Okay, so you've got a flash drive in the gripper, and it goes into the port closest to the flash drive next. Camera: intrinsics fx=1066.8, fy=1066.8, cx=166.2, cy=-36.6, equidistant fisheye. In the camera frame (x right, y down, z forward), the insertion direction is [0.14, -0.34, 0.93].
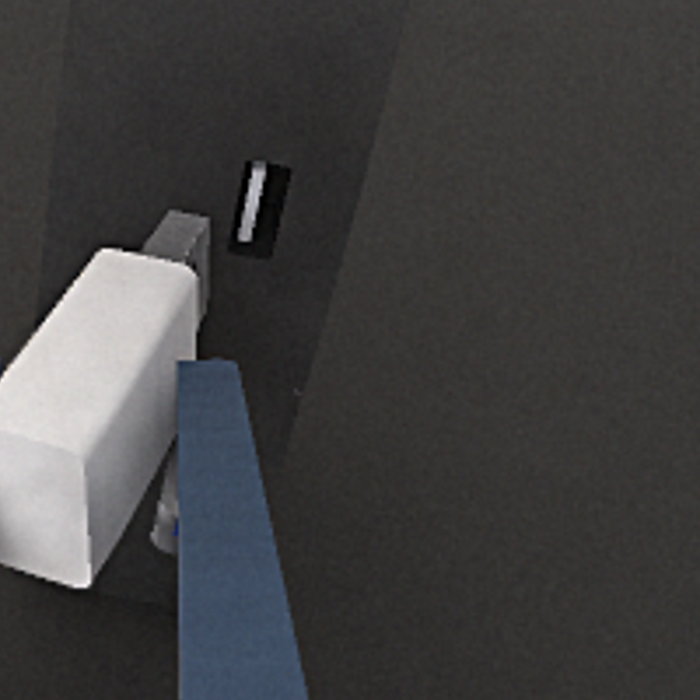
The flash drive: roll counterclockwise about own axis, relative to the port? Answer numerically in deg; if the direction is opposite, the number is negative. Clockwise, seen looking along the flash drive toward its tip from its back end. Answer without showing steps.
8
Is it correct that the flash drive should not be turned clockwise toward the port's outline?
No
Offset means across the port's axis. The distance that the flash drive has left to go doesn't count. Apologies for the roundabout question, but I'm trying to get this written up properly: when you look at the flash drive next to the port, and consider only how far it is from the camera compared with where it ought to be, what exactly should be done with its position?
Move it closer to the camera
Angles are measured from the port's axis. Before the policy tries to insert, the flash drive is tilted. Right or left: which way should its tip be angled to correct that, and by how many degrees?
Left, 12 degrees
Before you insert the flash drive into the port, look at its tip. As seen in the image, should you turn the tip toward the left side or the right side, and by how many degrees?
The left side, 12 degrees
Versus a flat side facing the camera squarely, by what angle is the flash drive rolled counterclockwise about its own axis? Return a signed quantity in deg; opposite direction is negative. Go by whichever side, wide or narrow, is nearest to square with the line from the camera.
24
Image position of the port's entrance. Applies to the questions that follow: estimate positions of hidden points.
(259, 211)
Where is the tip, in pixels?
(188, 261)
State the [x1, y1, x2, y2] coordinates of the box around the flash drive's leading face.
[167, 208, 210, 310]
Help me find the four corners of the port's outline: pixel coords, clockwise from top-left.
(246, 159), (292, 167), (270, 260), (226, 252)
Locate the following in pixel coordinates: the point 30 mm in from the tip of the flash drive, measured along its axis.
(71, 447)
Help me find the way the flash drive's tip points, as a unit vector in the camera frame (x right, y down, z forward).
[0.34, -0.30, 0.89]
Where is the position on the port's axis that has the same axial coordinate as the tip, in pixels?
(254, 251)
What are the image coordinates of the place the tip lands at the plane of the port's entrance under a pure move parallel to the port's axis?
(197, 221)
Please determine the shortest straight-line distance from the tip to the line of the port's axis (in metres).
0.0070 m
